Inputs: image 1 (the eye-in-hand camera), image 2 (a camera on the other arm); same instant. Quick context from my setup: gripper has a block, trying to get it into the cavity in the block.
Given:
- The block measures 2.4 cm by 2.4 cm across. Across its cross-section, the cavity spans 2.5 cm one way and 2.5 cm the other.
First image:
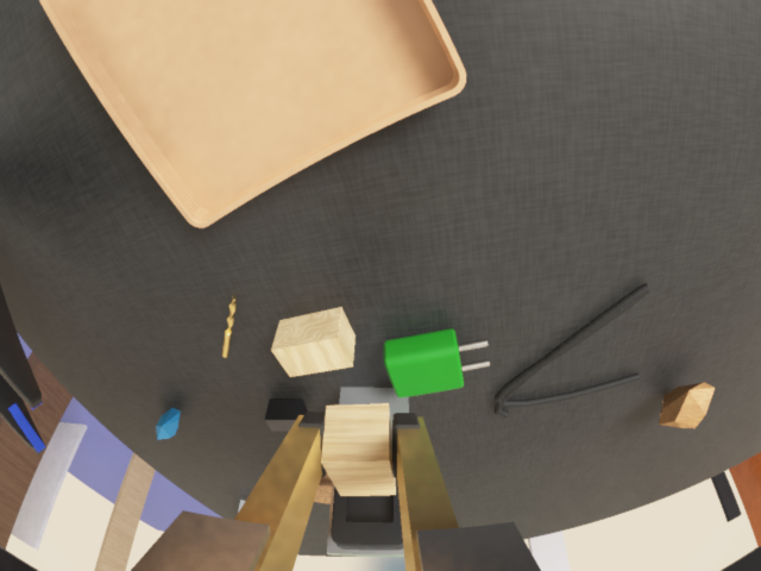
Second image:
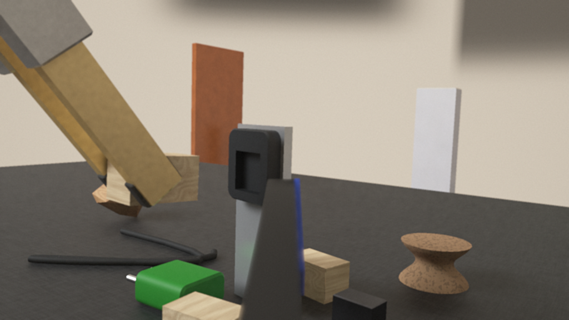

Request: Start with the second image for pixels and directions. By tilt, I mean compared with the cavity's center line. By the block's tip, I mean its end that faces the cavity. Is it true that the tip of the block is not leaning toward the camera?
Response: Yes

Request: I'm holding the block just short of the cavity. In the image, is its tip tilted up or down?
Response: Down
